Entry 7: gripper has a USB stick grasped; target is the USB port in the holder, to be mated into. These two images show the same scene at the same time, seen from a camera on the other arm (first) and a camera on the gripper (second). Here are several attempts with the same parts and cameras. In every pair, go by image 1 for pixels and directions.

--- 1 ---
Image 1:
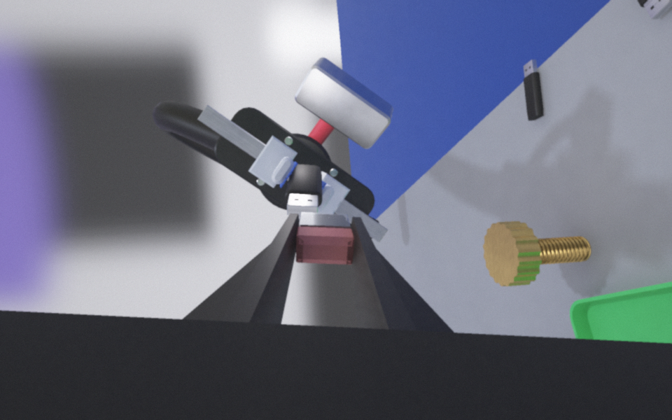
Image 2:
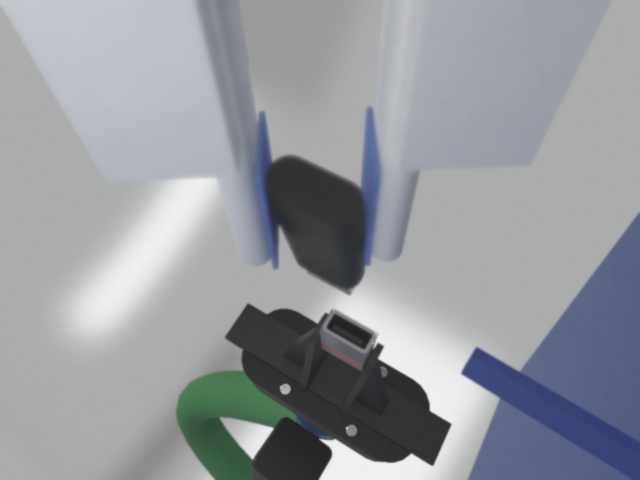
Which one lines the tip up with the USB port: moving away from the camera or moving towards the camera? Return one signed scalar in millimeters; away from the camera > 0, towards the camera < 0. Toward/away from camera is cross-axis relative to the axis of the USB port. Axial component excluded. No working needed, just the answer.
-3.0
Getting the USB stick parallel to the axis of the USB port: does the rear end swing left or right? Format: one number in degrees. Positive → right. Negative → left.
-1
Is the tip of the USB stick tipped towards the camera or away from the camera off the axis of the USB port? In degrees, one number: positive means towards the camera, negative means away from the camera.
-8
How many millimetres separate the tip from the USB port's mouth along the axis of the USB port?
26.5 mm

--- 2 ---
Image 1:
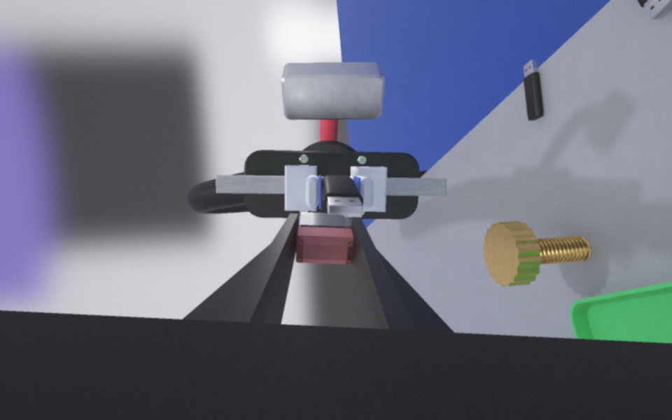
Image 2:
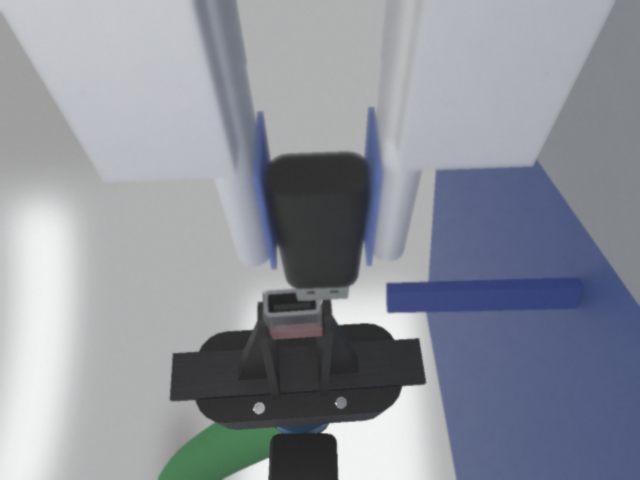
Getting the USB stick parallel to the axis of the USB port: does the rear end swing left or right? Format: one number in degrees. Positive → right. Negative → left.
0
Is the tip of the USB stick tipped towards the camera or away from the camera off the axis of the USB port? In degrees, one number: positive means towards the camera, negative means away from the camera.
0
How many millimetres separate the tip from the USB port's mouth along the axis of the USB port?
11.5 mm
